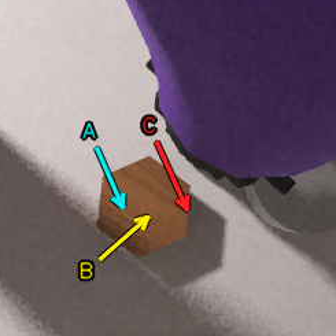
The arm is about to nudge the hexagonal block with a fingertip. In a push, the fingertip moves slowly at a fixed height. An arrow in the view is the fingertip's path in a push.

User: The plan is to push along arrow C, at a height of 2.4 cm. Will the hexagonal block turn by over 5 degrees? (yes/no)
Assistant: yes
